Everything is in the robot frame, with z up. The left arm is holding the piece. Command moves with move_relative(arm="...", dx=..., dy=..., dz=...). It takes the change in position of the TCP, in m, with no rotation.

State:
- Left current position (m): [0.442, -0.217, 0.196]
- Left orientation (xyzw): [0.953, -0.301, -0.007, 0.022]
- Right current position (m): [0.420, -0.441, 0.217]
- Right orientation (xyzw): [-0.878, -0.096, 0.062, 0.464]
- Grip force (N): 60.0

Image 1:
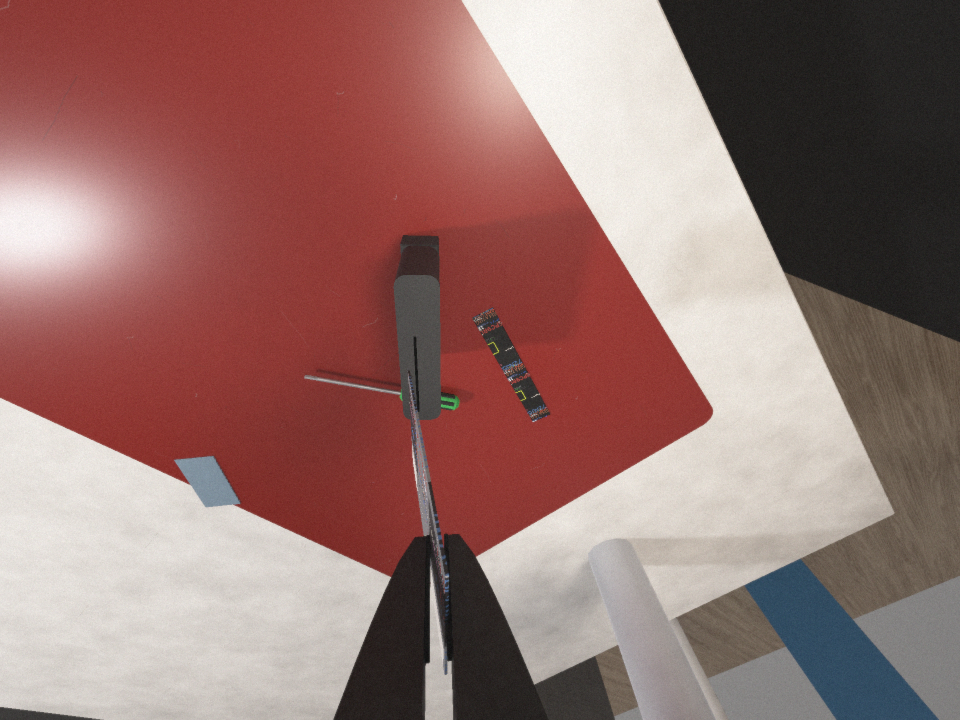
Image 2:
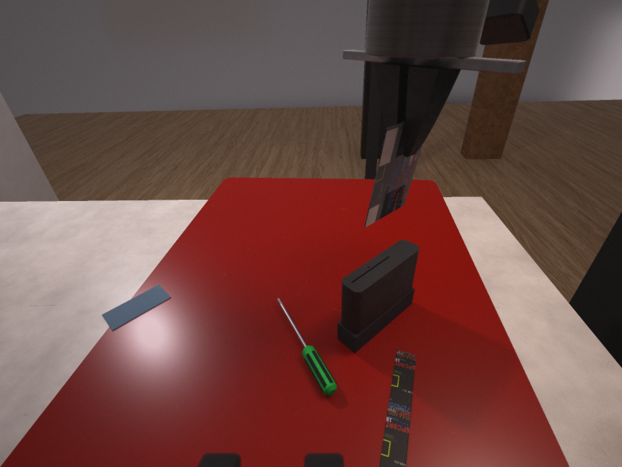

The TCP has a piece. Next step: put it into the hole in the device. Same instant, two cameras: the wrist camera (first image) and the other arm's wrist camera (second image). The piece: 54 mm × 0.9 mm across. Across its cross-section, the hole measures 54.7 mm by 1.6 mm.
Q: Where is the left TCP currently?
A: [0.442, -0.217, 0.196]
